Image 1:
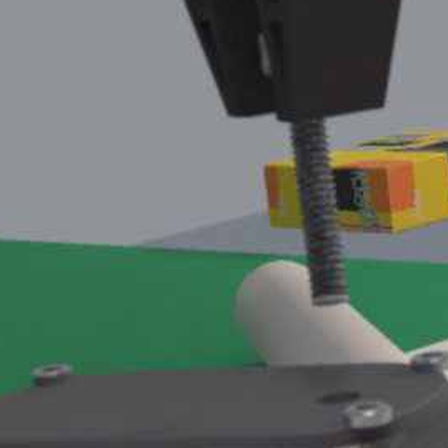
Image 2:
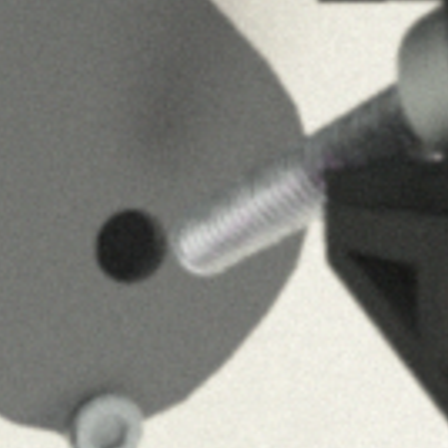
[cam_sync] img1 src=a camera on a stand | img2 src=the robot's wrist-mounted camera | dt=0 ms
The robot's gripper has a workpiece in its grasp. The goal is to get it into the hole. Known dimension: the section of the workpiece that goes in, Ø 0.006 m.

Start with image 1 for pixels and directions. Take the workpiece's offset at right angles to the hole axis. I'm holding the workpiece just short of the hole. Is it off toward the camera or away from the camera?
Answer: It's off away from the camera.
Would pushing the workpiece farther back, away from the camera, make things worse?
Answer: Yes
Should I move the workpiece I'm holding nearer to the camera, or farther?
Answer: I should move it nearer.
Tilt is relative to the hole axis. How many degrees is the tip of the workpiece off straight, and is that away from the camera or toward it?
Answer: 20.6°, toward the camera
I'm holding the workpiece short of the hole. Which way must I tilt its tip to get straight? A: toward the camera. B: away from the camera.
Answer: B
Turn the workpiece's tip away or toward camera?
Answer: away
